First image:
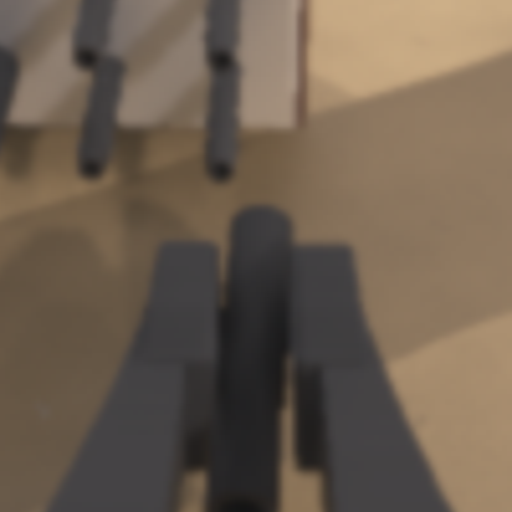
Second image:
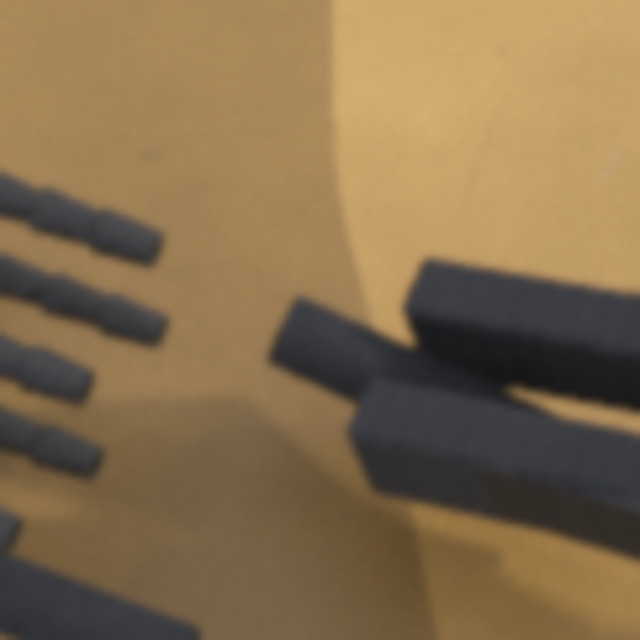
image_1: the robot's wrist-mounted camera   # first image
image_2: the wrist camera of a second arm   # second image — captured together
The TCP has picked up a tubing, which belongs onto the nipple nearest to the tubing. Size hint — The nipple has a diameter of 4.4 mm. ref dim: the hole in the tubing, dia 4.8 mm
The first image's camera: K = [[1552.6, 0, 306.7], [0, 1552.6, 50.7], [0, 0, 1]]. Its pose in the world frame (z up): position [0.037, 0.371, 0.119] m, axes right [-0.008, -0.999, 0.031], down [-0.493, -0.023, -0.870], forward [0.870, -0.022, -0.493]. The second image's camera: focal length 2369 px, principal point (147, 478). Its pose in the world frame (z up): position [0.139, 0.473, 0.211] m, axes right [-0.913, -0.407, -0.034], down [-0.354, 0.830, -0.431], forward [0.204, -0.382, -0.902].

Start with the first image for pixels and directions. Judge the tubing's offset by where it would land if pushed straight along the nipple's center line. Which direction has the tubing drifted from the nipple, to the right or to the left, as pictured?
It has drifted to the right.
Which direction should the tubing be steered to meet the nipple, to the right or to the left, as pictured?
It should be steered to the left.
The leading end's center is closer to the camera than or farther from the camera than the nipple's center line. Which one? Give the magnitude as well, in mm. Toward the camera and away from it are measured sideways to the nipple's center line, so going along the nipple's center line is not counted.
0.3 mm farther
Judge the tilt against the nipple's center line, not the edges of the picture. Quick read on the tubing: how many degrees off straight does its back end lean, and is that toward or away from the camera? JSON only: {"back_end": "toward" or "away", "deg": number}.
{"back_end": "away", "deg": 7}
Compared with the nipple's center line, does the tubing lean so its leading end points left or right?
Right
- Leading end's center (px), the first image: (261, 226)
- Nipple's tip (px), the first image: (220, 172)
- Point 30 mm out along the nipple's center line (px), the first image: (210, 340)
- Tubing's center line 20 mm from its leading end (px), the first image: (251, 362)
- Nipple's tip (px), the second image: (162, 333)
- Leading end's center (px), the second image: (281, 328)
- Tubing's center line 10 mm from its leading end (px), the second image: (378, 373)
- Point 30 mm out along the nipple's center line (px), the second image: (465, 442)
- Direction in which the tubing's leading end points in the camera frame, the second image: [-0.90, -0.43, 0.10]
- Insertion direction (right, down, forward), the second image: [-0.92, -0.35, 0.20]
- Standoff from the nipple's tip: 10.0 mm
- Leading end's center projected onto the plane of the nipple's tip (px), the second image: (183, 293)
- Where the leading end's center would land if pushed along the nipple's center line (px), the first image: (262, 175)
